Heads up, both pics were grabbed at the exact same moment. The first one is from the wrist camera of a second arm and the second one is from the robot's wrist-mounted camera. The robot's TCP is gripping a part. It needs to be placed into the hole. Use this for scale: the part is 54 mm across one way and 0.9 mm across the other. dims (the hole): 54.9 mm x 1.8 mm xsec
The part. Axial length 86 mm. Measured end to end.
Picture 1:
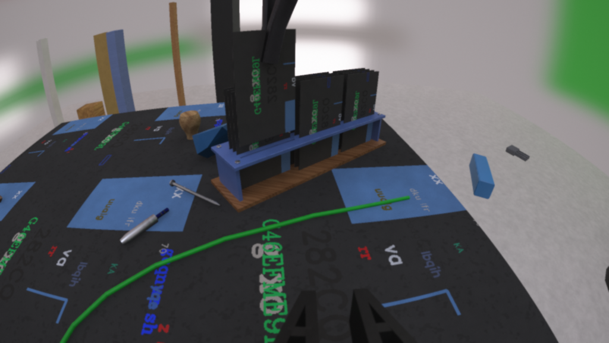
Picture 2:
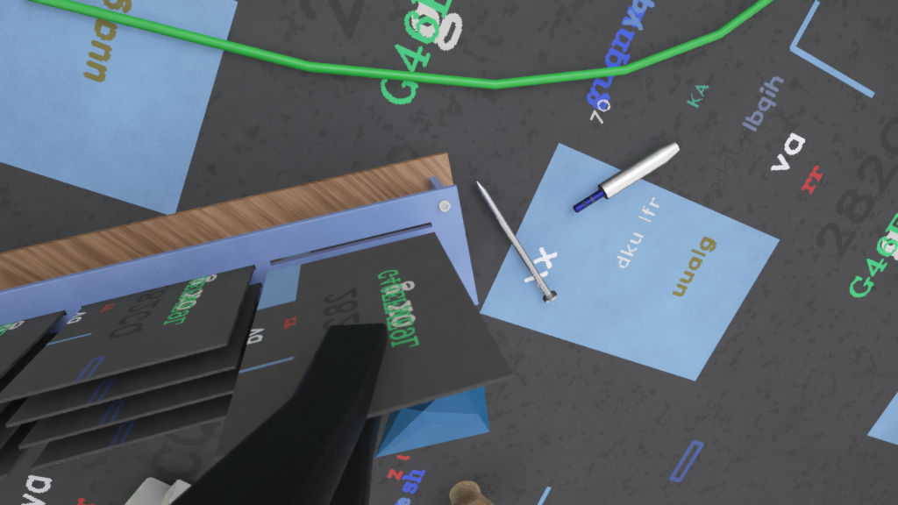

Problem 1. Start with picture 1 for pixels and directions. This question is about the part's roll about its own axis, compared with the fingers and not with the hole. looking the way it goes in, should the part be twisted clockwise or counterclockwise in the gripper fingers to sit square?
clockwise

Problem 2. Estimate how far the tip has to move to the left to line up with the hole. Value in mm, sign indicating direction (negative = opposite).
0.1
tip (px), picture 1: [268, 137]
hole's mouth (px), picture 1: [269, 147]
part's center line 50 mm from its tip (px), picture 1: [266, 77]
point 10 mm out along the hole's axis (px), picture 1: [268, 136]
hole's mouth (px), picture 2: [352, 243]
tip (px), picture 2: [352, 252]
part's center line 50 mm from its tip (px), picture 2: [359, 324]
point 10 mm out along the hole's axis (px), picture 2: [353, 253]
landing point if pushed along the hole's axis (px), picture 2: [352, 243]
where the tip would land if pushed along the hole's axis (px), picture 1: [269, 147]
